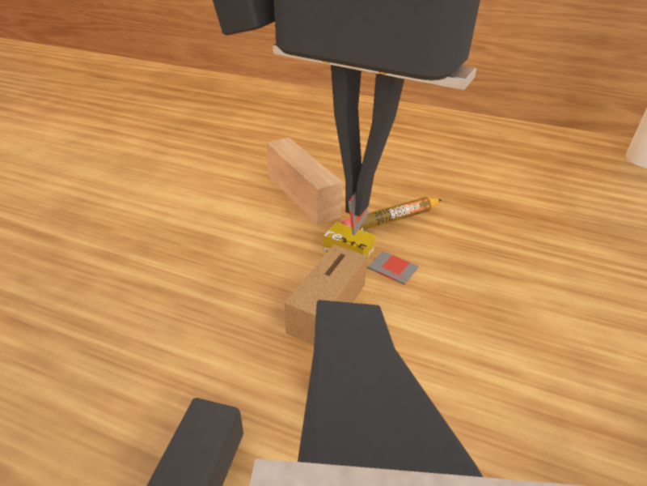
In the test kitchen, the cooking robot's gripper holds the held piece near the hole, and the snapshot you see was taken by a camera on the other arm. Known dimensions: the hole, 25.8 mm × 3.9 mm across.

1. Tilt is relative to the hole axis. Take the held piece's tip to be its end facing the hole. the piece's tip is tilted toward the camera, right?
no
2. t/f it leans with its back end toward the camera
true
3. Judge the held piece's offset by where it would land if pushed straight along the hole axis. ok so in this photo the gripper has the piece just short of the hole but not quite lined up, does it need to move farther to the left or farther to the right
farther to the left
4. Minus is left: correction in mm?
-16 mm
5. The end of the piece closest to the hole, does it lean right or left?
It leans right.
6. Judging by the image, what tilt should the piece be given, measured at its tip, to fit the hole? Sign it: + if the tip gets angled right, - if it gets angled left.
-8°
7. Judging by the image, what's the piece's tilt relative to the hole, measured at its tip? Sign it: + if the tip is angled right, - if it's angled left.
8°
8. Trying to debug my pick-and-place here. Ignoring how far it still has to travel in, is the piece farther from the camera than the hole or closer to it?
Farther
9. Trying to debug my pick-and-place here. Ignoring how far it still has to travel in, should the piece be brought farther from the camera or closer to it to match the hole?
Closer
